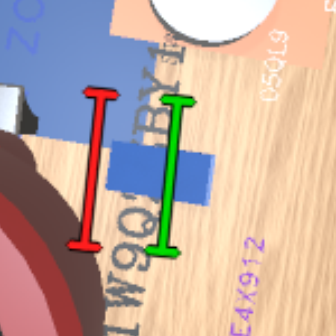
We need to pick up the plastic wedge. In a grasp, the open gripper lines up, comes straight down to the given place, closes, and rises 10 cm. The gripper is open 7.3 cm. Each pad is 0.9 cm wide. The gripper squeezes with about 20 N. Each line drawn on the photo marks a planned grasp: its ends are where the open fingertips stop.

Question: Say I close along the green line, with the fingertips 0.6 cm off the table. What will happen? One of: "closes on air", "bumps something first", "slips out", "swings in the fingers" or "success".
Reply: success
